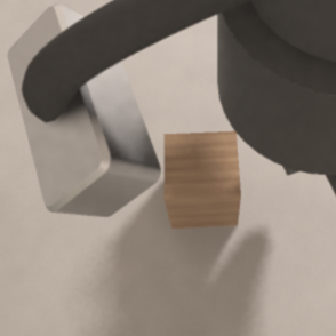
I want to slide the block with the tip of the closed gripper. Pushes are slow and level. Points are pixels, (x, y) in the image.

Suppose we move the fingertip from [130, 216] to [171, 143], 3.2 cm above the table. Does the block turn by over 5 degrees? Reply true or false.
true
